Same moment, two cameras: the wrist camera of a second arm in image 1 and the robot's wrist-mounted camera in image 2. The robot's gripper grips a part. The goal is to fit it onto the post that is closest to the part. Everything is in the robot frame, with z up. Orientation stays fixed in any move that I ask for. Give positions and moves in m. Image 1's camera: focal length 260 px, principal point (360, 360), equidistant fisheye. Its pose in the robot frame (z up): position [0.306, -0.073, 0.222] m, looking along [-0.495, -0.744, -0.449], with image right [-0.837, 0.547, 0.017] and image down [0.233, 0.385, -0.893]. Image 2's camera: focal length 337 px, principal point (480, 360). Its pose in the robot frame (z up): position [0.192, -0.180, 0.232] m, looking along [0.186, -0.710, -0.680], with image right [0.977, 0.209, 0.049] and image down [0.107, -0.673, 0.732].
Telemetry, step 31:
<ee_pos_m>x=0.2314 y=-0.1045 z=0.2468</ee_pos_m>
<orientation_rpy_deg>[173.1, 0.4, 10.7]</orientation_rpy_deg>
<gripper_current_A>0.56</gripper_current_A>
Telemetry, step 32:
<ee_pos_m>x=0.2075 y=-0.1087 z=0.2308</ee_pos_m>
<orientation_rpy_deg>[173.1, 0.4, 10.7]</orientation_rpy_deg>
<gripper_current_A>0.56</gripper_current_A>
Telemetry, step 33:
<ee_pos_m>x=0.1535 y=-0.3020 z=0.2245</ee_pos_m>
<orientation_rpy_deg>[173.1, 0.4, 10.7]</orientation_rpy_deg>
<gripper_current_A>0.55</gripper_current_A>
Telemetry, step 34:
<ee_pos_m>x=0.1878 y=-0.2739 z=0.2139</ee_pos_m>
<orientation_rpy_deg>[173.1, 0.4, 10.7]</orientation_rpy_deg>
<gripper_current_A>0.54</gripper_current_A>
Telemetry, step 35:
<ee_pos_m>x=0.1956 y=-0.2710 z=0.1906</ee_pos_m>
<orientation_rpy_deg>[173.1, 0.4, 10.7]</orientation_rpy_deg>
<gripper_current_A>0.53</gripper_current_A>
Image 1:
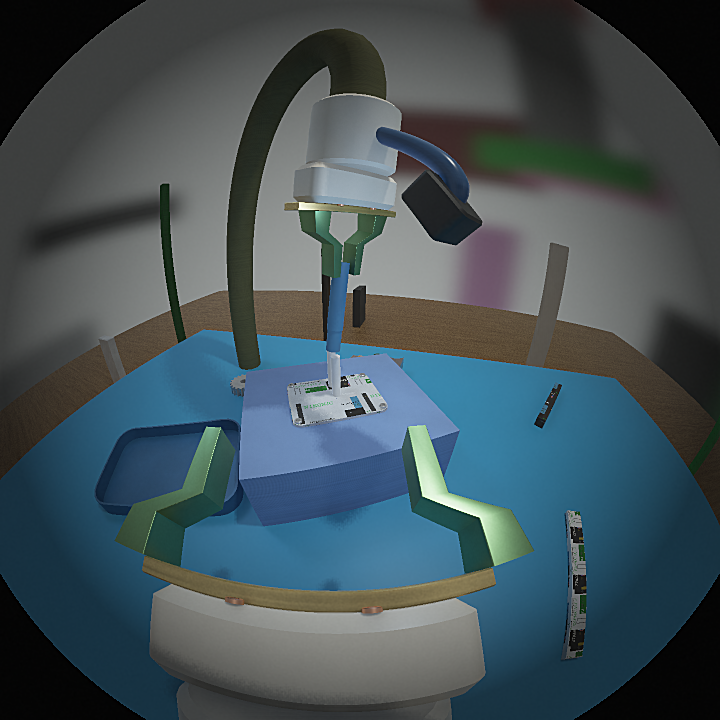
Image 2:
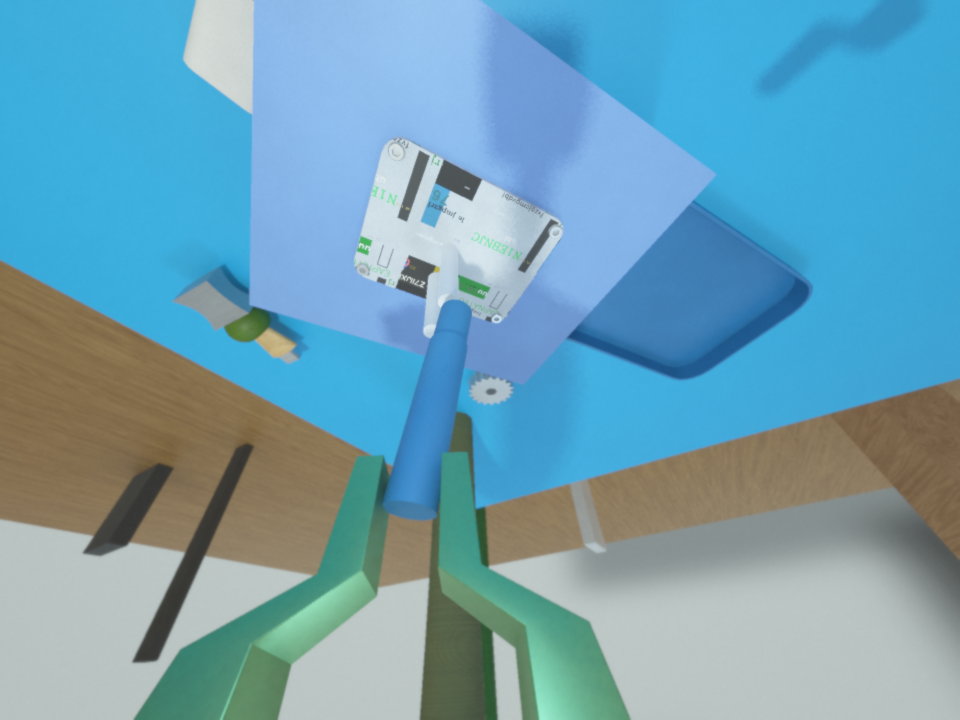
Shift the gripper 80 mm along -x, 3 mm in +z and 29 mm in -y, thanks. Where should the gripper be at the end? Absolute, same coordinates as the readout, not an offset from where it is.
x=0.1156 y=-0.3000 z=0.1936
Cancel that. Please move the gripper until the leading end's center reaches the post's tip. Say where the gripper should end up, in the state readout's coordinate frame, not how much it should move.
x=0.1923 y=-0.2730 z=0.1826
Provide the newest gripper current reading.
0.53 A
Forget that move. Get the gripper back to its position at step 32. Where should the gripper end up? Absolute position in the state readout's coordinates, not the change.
x=0.2075 y=-0.1087 z=0.2308
